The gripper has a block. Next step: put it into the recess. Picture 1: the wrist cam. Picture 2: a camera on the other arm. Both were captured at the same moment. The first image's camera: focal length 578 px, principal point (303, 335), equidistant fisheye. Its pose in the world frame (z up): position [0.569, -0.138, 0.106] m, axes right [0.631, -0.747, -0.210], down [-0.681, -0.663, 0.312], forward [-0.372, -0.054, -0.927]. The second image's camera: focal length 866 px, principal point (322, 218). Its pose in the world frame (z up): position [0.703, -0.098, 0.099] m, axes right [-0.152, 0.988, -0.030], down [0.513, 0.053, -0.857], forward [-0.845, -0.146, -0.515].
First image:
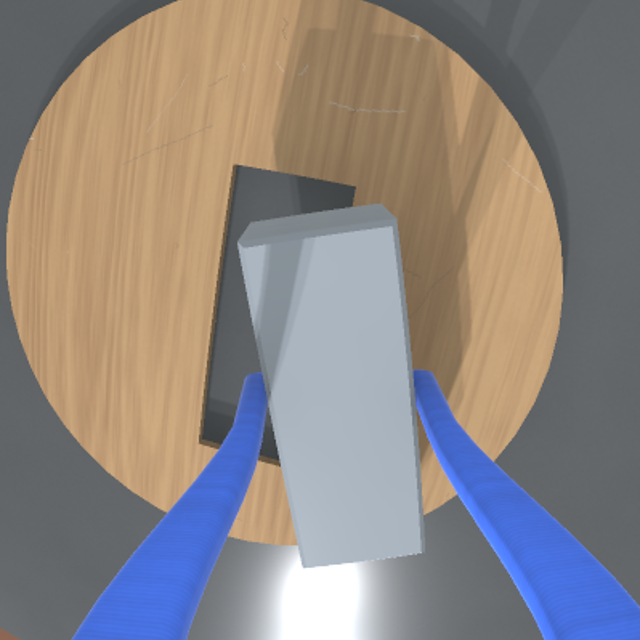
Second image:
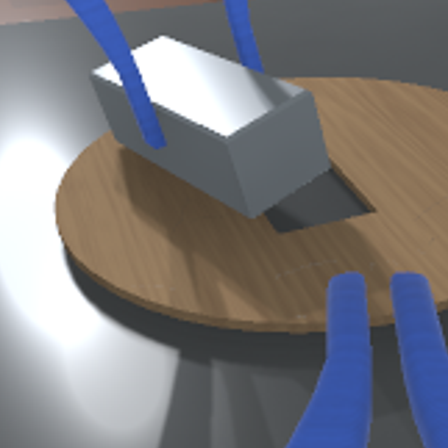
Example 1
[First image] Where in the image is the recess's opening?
(268, 328)

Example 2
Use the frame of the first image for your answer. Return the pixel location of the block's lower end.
(338, 370)

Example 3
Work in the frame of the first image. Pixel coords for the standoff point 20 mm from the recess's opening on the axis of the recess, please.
(234, 366)

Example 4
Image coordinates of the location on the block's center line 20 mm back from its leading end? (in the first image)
(345, 422)

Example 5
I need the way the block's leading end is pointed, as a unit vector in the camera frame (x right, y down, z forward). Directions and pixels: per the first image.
[0.01, -0.33, 0.94]

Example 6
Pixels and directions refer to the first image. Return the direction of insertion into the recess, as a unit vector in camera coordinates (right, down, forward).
[0.21, -0.31, 0.93]

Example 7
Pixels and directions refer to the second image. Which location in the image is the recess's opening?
(282, 164)

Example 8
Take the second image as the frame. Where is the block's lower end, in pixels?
(216, 155)

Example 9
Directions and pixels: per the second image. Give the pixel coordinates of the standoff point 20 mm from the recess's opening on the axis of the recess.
(278, 85)

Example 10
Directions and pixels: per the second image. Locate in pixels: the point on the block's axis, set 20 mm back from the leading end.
(190, 80)

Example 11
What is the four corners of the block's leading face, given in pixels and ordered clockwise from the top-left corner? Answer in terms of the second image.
(121, 142), (186, 105), (326, 170), (253, 218)

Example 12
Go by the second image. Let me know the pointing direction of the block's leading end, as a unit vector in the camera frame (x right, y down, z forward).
[0.21, 0.79, 0.58]

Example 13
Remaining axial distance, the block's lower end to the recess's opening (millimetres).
4.1 mm

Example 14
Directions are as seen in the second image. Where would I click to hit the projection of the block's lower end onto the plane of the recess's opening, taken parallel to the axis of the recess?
(217, 171)

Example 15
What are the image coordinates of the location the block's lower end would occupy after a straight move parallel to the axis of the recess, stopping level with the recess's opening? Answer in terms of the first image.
(342, 362)

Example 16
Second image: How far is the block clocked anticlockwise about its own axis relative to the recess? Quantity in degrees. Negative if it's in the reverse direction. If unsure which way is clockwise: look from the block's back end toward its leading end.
19

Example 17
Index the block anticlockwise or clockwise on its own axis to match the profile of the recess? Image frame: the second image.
Clockwise

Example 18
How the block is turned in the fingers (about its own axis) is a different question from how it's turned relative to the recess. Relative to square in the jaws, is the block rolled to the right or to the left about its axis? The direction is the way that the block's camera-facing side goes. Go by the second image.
Right

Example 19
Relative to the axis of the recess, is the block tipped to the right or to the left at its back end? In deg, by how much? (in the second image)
Left, 11 deg

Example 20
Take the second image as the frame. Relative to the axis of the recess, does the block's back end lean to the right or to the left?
Left

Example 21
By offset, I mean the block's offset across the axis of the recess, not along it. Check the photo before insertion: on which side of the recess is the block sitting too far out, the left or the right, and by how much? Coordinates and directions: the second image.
The left, 15.4 mm

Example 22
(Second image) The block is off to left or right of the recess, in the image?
Left

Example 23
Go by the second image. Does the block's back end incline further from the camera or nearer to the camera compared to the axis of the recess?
Nearer

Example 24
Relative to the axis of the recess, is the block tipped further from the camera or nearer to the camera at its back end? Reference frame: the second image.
Nearer

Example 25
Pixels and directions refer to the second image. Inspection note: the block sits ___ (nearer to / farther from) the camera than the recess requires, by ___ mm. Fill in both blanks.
Nearer to, 0.9 mm

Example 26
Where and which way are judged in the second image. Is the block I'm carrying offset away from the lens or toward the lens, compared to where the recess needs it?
It's offset toward the lens.

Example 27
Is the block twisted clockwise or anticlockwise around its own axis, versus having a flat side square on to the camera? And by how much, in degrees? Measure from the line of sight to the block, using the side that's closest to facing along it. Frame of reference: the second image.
Anticlockwise, 26 deg
